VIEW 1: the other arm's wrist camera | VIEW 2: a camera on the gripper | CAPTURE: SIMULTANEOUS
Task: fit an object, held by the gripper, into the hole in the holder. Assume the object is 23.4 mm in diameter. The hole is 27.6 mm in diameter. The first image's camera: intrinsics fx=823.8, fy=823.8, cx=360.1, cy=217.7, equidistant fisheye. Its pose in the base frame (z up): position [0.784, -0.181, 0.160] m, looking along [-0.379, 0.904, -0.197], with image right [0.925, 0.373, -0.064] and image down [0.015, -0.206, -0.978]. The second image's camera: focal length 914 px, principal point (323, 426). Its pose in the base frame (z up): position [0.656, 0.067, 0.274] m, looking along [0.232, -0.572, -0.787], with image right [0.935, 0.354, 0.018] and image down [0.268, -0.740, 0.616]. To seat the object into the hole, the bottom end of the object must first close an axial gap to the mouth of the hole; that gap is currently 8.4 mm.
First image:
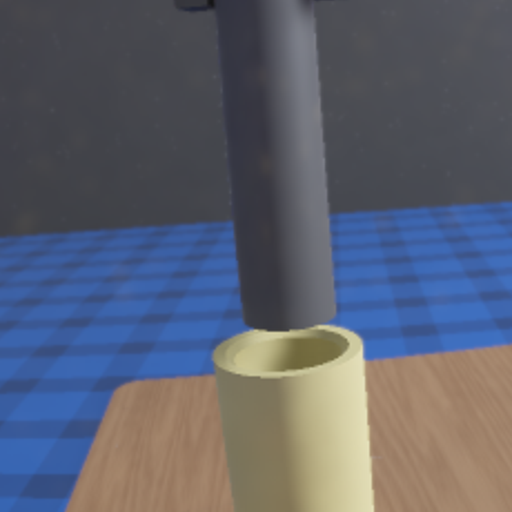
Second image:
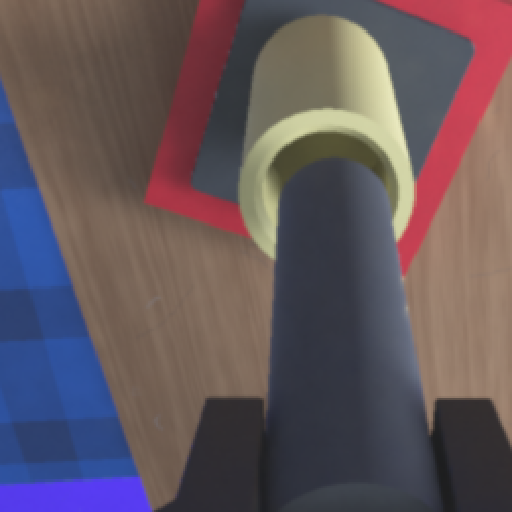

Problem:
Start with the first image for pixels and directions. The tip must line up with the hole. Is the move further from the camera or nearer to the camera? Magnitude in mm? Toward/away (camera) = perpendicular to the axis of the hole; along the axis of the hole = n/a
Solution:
0 mm
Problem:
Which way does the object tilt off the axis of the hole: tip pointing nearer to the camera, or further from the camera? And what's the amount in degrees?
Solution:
0°
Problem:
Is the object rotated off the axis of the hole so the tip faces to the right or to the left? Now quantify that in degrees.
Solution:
0°
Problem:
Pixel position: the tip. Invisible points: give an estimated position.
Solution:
(289, 316)
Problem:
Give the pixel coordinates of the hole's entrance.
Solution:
(287, 348)
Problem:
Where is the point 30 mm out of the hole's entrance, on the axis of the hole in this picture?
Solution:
(276, 232)
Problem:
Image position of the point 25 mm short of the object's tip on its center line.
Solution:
(280, 217)
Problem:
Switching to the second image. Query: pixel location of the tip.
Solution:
(333, 212)
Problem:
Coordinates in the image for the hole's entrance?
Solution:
(326, 197)
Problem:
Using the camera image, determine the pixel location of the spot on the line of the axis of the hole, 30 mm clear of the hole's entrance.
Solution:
(330, 263)
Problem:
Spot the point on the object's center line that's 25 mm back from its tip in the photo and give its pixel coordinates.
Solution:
(337, 269)
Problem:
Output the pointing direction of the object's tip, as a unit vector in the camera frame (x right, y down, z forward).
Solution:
[-0.02, -0.61, 0.79]
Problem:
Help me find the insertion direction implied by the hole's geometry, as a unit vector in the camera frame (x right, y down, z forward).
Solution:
[-0.02, -0.62, 0.79]
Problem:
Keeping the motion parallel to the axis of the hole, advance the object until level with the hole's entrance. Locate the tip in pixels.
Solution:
(332, 195)
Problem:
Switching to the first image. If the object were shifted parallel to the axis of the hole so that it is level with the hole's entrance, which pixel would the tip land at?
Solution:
(292, 347)
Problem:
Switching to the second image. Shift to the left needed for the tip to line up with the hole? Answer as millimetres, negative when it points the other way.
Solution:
1
